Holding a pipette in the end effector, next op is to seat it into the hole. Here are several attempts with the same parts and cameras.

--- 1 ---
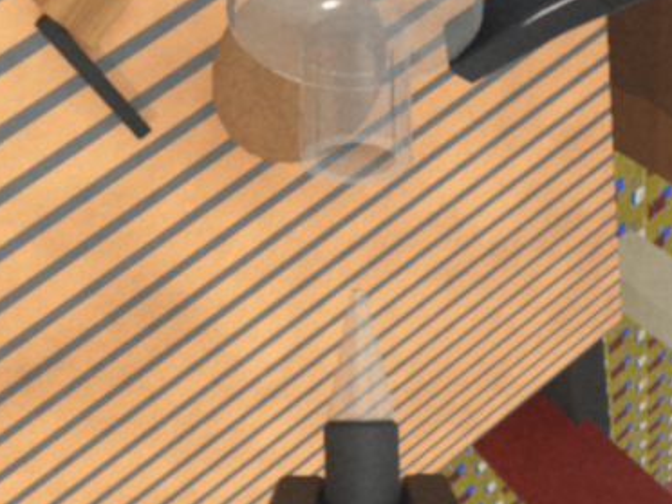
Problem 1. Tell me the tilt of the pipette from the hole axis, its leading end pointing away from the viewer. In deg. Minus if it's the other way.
-9
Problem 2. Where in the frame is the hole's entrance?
(356,161)
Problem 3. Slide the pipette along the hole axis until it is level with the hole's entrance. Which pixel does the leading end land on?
(356,166)

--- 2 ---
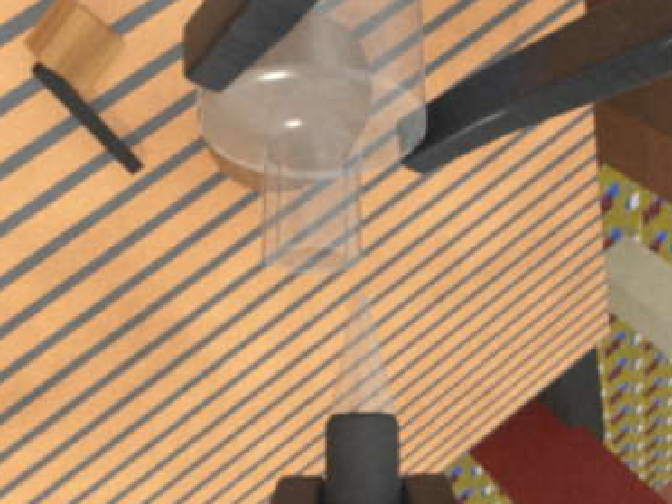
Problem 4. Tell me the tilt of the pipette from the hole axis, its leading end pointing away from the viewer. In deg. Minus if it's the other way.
0
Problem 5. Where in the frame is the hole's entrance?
(311,259)
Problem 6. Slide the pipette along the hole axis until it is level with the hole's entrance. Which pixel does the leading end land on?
(360,237)
